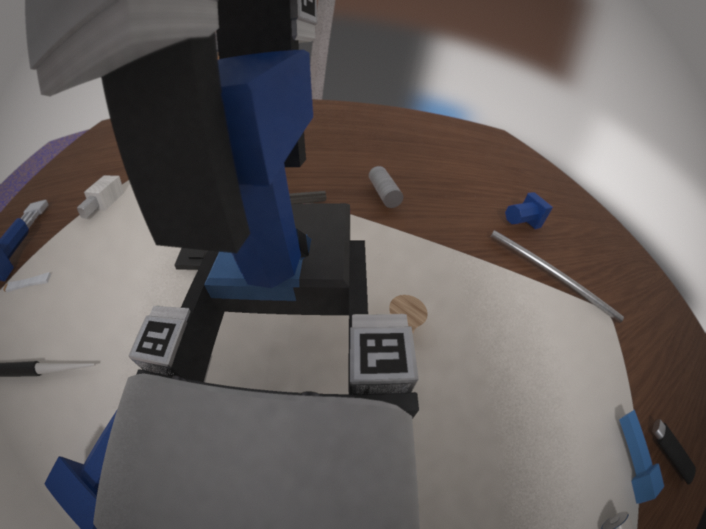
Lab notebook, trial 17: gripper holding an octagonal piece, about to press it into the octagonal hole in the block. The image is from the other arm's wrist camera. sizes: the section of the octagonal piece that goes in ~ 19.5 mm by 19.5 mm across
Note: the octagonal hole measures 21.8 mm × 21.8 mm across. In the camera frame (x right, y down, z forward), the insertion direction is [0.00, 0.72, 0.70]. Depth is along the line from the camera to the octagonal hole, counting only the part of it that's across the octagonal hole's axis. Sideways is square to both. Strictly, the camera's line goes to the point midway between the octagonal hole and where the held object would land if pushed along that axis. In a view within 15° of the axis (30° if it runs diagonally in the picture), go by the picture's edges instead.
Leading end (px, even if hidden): (269, 262)
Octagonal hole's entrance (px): (280, 247)
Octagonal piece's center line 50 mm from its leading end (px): (226, 114)
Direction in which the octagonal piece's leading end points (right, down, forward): [-0.01, 0.62, 0.78]
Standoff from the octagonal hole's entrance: 4.4 mm
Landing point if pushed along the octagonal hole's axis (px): (272, 271)
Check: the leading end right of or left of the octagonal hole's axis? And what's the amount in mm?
Left, 5.0 mm
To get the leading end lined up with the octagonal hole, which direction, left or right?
Right
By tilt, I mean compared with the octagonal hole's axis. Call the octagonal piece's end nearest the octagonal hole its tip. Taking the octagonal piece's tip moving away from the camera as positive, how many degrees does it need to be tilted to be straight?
-7°
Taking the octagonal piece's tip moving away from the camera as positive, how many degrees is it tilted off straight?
7°
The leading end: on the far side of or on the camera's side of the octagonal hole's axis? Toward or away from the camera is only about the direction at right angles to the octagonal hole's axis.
Camera's side
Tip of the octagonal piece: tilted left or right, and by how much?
Right by 2°
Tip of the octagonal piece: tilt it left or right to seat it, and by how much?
Left by 2°
